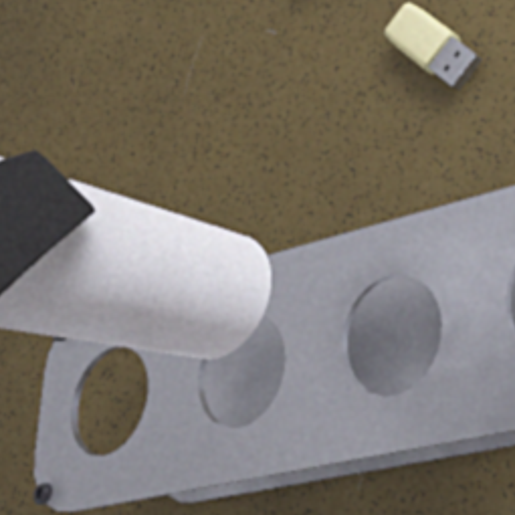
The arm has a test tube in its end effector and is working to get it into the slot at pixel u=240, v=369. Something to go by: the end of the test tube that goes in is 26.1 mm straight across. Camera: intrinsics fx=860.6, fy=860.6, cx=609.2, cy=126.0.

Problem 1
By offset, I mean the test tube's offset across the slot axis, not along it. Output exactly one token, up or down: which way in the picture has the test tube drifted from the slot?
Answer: up
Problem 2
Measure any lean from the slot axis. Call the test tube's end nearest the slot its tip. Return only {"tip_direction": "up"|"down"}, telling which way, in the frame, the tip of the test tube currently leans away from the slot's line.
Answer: {"tip_direction": "down"}
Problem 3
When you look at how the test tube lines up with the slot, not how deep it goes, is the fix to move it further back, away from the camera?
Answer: Yes
